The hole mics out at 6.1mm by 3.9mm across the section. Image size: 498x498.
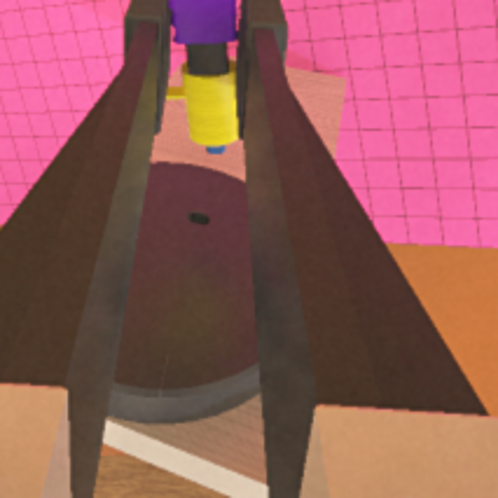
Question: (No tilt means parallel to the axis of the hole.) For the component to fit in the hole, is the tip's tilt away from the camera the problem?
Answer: Yes
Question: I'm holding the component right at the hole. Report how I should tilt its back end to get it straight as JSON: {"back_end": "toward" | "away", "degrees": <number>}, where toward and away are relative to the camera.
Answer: {"back_end": "away", "degrees": 19}
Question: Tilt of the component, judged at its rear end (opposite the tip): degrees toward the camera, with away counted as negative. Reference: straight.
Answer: 19°
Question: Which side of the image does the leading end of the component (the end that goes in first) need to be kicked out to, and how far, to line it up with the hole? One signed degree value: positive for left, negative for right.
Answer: 6°
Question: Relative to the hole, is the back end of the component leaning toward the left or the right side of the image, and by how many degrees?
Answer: Toward the left side, 6 degrees
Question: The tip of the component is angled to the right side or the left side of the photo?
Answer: It is angled to the right side.
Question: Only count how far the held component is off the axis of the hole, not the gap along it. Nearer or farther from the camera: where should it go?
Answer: nearer
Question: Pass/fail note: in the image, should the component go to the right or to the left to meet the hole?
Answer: To the left
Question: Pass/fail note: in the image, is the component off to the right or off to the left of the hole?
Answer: Off to the right
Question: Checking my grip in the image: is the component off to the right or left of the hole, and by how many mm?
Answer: Right, 3.2 mm
